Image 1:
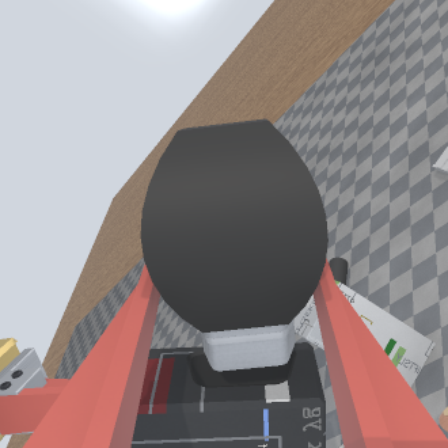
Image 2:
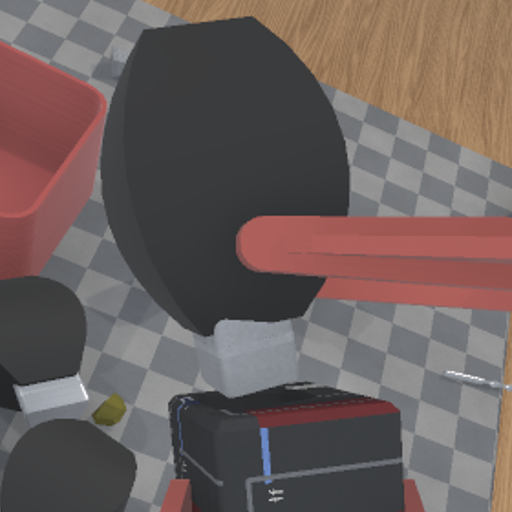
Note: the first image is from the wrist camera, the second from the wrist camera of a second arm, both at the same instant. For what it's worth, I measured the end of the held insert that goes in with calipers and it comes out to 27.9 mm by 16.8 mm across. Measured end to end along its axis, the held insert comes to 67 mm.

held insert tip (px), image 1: [250, 357]
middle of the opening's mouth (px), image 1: [241, 366]
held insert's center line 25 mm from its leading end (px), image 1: [240, 275]
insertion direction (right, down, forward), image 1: [0.05, 0.93, 0.36]
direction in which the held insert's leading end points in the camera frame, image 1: [0.11, 0.96, 0.25]
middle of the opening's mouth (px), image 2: [252, 397]
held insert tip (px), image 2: [251, 381]
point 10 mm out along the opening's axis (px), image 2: [248, 349]
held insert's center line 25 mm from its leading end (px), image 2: [228, 262]
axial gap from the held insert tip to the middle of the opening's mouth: 3 mm
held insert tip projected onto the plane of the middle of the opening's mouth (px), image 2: [252, 395]
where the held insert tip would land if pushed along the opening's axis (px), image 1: [250, 366]

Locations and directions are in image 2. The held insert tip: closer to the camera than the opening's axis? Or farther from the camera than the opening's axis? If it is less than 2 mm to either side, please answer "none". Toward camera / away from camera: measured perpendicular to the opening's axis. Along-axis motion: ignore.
farther

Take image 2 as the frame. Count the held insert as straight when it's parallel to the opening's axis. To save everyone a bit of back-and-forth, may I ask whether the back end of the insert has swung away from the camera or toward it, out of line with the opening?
Toward

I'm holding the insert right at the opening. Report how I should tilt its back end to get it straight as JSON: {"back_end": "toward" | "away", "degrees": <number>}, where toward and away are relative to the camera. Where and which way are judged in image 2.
{"back_end": "away", "degrees": 5.0}

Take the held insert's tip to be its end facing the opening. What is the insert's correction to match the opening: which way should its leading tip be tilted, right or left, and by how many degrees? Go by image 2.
Left, 5.9 degrees

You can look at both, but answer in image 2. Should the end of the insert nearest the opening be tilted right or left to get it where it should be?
left

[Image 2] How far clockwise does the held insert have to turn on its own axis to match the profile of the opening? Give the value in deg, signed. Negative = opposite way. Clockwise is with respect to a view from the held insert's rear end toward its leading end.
0.0
